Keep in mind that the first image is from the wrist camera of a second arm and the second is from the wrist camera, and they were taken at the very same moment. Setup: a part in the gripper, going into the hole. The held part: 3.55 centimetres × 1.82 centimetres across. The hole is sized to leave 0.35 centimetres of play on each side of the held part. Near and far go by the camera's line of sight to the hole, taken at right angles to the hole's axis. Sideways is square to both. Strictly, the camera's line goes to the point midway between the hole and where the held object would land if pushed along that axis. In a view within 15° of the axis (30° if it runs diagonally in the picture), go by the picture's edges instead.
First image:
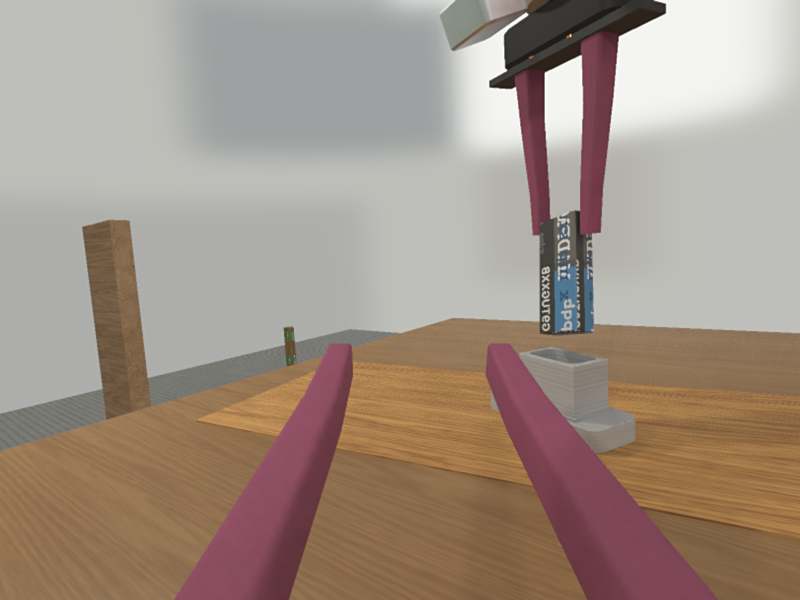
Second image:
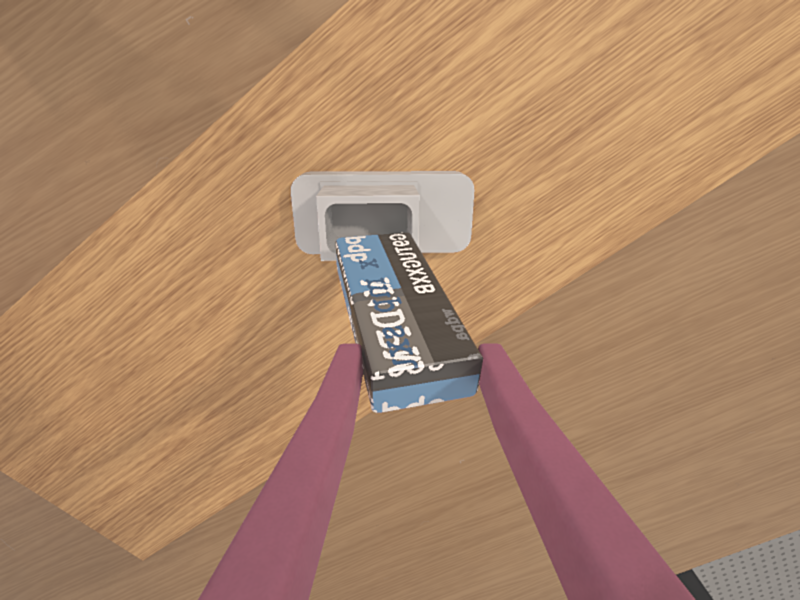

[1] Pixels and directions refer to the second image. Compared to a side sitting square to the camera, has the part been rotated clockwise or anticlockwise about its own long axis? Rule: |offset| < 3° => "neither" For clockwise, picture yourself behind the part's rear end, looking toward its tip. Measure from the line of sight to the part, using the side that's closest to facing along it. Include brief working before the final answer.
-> Across its tip, its midline runs from x=337, y=255 to x=409, y=248
Square to the camera, that would run from x=339, y=265 to x=408, y=238
So it's rolled about 19° clockwise
So: Clockwise
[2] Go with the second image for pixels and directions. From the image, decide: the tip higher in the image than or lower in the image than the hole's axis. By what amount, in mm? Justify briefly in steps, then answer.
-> Tip at x=374, y=252, hole at x=369, y=229
Gap along the axis ≈ 14.7 mm
Pushed straight in, it lands at x=374, y=243
Its miss has a component of 14.4 px toward the bottom of the picture
Scale that way ≈ 1.97 px/mm
Offset = 14.4 / 1.97 = 7.3 mm
So: Lower, 7.3 mm
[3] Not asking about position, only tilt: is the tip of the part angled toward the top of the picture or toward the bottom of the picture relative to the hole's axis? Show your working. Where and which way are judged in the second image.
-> Tip at x=374, y=252
50 mm back along its center line: x=400, y=316
If it were straight, that would be at x=373, y=292
The difference has a component of 26.6 px toward the bottom of the picture
At about 2.49 px/mm, that's 26.6 / 2.49 = 10.7 mm
Its rear end leans asin(10.7 / 50) = 12° that way, so its tip points toward the top of the picture
So: Up
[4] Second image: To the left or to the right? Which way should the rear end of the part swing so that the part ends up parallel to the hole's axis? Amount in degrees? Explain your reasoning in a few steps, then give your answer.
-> Tip at x=374, y=252
50 mm back along its center line: x=400, y=316
If it were straight, that would be at x=373, y=292
The difference has a component of 26.2 px to the right
At about 2.73 px/mm, that's 26.2 / 2.73 = 9.6 mm
Its rear end leans asin(9.6 / 50) = 11° that way, so its tip points to the left
So: Left, 11°
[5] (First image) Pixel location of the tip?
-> x=565, y=333
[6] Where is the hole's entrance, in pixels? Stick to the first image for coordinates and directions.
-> x=561, y=355
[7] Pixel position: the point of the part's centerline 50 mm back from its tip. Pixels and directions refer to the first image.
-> x=565, y=265
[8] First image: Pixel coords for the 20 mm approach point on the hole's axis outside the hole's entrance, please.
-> x=560, y=327
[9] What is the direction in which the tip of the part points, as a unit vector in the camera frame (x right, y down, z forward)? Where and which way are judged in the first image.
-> [-0.06, 0.98, -0.17]
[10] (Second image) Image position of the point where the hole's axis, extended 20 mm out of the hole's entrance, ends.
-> x=368, y=239
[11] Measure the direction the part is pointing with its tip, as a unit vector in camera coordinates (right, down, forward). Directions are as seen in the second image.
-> [-0.24, -0.57, 0.78]
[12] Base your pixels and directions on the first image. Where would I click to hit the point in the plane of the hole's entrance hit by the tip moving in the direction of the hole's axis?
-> x=566, y=353
